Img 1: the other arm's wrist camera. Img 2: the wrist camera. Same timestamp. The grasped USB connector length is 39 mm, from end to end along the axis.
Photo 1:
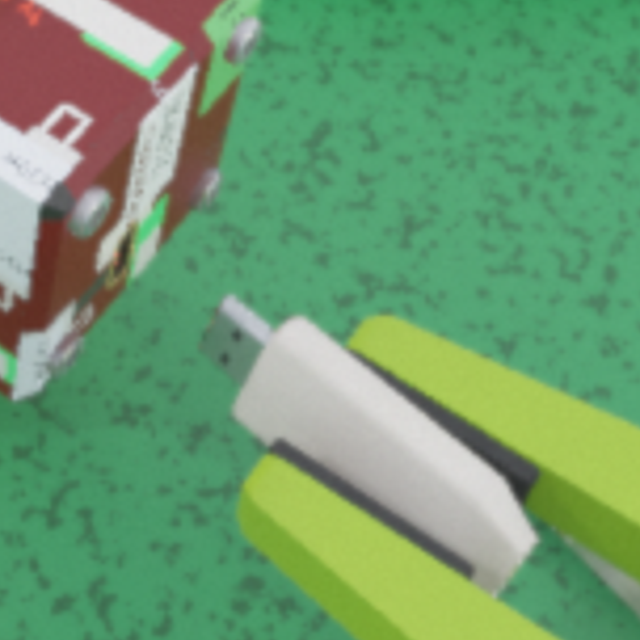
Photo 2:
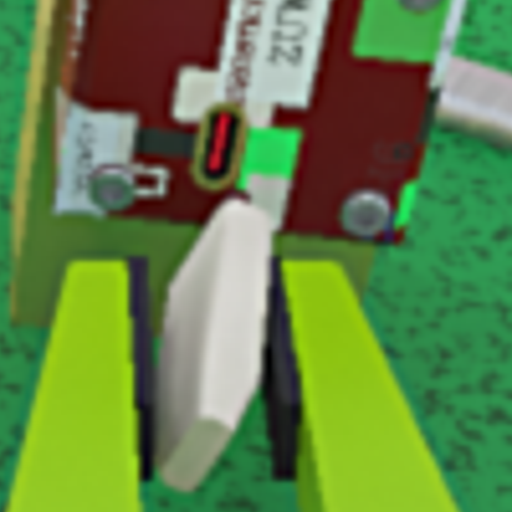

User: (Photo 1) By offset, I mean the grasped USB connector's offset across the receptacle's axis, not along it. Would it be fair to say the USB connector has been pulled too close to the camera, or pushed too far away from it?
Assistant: pushed
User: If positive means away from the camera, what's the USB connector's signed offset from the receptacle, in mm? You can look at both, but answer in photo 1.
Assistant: +1.4 mm
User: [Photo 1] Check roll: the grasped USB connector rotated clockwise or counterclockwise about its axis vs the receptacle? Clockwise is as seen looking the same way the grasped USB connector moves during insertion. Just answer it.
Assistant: Clockwise
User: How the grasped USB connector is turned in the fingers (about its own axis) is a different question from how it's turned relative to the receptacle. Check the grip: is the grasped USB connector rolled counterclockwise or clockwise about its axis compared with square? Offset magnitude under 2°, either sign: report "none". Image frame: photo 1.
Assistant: Clockwise
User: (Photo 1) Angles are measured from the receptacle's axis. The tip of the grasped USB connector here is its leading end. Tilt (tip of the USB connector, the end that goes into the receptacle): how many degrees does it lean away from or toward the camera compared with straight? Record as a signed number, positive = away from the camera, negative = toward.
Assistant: 4°
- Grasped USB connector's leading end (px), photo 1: (214, 322)
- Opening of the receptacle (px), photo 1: (122, 254)
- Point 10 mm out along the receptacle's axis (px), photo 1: (200, 305)
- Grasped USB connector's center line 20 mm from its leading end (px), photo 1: (362, 445)
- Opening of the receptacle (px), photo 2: (219, 145)
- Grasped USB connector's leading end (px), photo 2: (225, 219)
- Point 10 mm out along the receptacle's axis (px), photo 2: (226, 195)
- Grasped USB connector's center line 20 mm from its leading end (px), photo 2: (211, 330)
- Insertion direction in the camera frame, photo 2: [0.00, -0.58, 0.82]
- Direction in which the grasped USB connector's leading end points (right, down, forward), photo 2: [0.13, -0.56, 0.82]
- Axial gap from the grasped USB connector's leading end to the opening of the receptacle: 12.0 mm
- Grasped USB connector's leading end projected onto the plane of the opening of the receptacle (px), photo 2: (217, 158)
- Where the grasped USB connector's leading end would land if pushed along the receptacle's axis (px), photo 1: (121, 262)
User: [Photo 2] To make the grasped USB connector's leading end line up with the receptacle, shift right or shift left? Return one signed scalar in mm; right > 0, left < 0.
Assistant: 0.4
